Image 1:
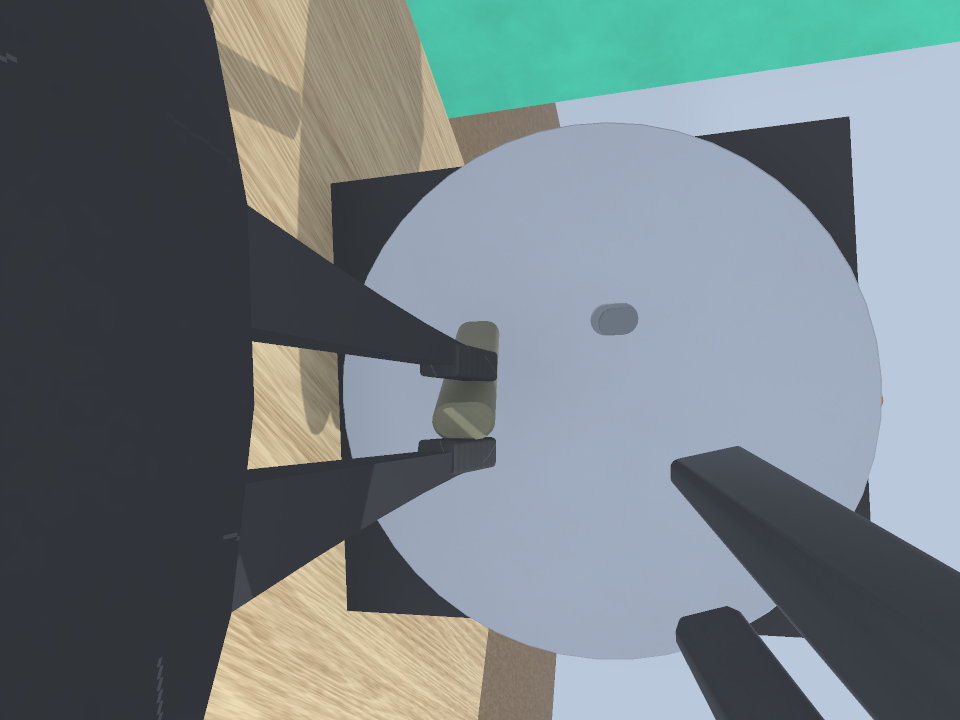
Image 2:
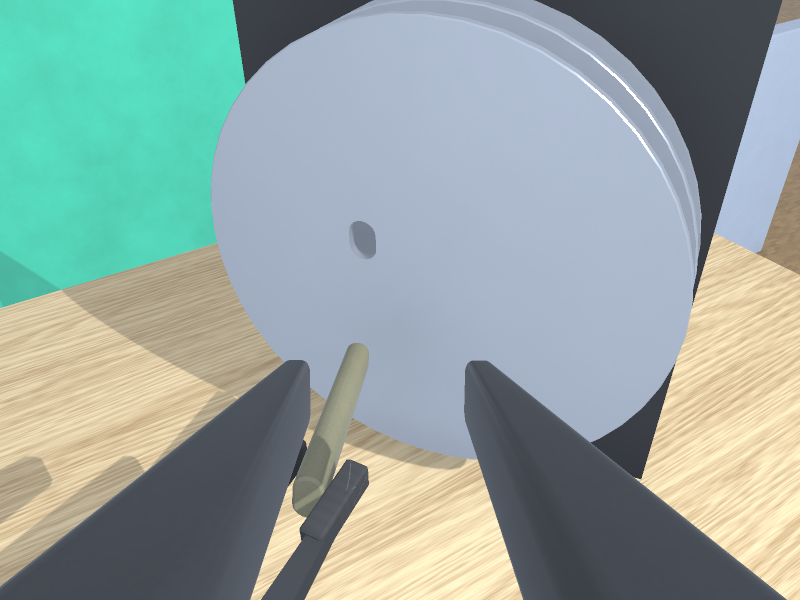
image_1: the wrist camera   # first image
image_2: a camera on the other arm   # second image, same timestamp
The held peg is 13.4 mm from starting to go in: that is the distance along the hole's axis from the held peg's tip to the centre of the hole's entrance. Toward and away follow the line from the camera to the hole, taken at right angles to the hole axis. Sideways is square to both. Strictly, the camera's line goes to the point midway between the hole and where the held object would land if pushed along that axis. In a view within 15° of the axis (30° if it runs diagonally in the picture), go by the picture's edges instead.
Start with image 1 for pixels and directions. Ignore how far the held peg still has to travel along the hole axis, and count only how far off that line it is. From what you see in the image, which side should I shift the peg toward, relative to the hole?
The right
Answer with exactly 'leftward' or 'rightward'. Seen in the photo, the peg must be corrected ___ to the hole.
rightward
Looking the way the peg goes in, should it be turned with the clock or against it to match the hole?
Against it
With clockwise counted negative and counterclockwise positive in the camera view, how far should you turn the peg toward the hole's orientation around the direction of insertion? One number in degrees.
+2°
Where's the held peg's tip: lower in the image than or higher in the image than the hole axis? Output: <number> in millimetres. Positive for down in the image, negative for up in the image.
4.2
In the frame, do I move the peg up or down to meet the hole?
up
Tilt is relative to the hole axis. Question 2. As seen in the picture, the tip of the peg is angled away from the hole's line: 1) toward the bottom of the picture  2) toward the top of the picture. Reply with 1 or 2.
2
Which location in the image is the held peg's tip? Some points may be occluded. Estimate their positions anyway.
(478, 333)
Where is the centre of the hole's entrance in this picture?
(614, 319)
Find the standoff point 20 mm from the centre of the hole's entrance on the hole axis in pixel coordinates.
(605, 314)
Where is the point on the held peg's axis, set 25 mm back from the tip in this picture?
(474, 356)
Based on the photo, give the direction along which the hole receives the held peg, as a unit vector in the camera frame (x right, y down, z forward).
[0.29, 0.01, 0.96]
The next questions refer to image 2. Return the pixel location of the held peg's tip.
(357, 358)
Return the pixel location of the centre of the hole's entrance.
(362, 240)
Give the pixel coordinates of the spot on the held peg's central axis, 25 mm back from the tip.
(343, 396)
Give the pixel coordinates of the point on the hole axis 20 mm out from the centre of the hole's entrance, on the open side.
(332, 273)
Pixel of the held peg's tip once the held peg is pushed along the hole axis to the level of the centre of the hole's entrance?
(374, 334)
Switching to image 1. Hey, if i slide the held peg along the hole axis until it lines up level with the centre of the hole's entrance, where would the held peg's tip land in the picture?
(491, 335)
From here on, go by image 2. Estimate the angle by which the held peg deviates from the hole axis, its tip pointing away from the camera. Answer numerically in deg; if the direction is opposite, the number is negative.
20
